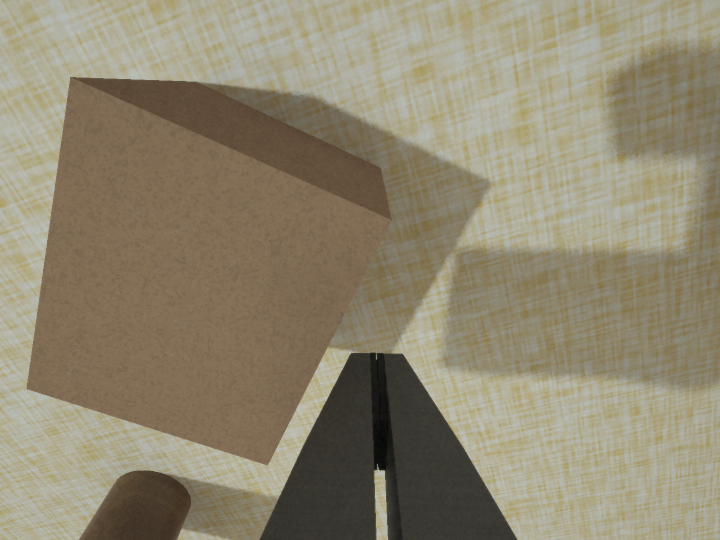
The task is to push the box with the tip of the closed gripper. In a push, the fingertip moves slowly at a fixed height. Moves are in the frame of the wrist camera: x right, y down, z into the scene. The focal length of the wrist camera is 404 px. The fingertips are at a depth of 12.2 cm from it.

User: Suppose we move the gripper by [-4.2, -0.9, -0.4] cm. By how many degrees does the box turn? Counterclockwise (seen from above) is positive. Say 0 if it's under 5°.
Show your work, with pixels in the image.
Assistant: The push goes from [375, 374] to [232, 348].
In the image, it goes mostly left.
The center of mass is at [229, 262]. Projected to the push's height, it's at [196, 305].
The push's line passes below the center of mass.
Pushing left, below the center of mass, turns it clockwise.
Answer: -8
